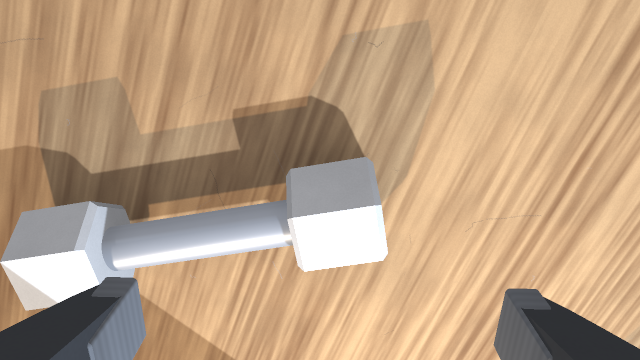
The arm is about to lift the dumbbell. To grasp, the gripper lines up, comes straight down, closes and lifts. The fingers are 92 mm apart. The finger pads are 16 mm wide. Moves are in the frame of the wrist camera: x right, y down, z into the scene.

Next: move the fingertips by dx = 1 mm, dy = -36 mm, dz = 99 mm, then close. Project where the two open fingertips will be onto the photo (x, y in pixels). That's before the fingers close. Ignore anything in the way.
[227, 173] and [415, 178]

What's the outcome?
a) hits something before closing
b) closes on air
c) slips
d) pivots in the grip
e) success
c
